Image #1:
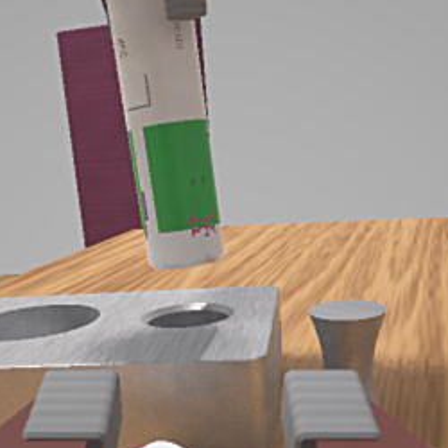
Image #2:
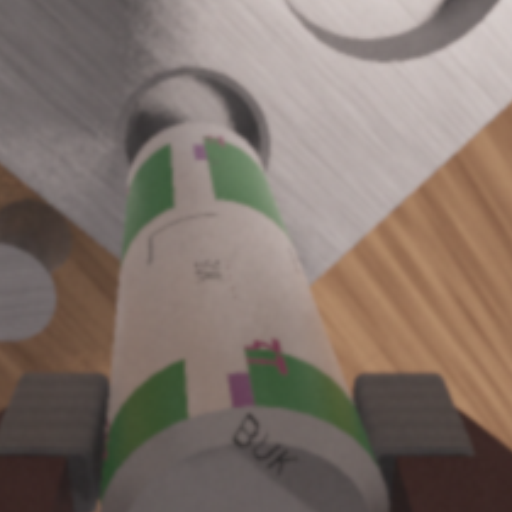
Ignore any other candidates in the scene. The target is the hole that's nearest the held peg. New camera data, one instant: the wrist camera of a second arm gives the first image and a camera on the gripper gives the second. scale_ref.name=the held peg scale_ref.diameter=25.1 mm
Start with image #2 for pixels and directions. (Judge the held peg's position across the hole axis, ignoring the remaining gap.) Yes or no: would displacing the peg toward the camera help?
Yes

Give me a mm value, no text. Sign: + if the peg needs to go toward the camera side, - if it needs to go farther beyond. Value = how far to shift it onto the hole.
2.4

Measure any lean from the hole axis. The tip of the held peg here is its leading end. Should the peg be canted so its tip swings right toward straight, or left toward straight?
Right

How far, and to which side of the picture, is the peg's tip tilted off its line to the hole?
4° to the left

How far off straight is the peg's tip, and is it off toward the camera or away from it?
2°, away from the camera

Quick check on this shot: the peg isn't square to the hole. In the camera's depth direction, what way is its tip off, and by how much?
Away from the camera, 2°

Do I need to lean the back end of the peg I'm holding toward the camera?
No.

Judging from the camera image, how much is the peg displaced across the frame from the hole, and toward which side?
1.8 mm toward the right

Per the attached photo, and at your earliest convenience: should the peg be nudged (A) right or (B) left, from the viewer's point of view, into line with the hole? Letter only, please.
B

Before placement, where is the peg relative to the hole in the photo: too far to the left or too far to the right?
It's too far to the right.
